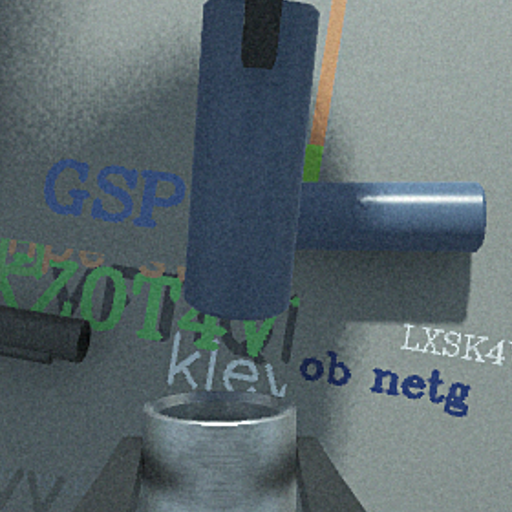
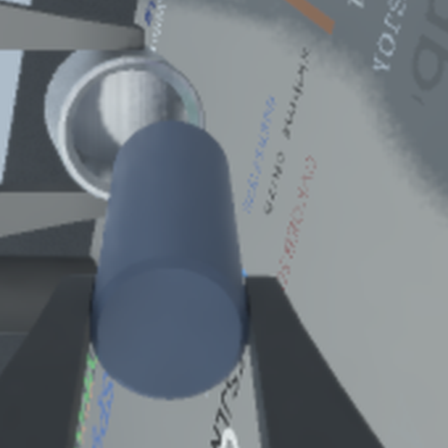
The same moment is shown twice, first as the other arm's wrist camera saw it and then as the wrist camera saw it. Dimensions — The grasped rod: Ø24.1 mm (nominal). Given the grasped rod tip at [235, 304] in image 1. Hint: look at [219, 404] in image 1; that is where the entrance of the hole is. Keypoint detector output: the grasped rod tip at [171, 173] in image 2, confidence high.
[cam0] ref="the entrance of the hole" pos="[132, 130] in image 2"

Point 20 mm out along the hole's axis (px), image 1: [219, 315]
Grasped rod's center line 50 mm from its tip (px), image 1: [255, 79]
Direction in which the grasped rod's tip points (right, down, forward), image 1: [-0.08, 0.97, 0.25]
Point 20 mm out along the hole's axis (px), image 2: [150, 154]
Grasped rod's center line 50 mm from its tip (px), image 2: [170, 285]
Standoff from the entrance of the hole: 0.0220 m
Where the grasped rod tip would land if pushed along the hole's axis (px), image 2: [149, 145]
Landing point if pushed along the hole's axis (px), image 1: [235, 401]

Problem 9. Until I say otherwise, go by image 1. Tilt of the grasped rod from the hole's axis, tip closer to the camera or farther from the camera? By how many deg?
Farther, 13°

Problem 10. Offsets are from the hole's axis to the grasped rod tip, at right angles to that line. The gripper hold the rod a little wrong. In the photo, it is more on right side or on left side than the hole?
Right side

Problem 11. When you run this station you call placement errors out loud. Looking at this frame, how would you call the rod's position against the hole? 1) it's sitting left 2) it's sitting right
2

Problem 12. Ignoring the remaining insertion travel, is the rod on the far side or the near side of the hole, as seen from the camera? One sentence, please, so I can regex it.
It is on the far side.

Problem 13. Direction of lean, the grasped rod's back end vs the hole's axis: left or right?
Right

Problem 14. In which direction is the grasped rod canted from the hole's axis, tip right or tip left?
Left
